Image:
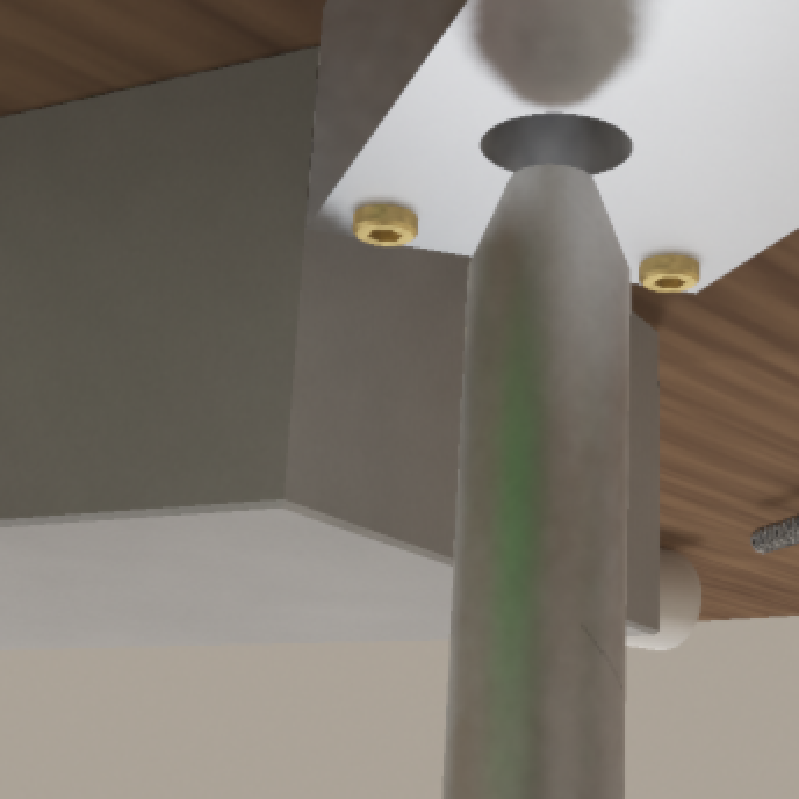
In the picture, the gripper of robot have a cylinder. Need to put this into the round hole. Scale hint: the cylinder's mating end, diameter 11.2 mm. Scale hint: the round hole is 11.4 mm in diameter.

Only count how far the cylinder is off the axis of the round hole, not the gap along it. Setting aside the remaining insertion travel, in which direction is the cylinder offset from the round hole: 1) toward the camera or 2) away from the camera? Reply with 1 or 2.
1

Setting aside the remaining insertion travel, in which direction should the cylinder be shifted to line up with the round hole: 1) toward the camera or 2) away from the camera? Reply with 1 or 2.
2

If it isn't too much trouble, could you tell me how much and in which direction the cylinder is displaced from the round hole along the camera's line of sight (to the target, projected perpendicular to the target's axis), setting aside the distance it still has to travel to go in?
4.8 mm toward the camera
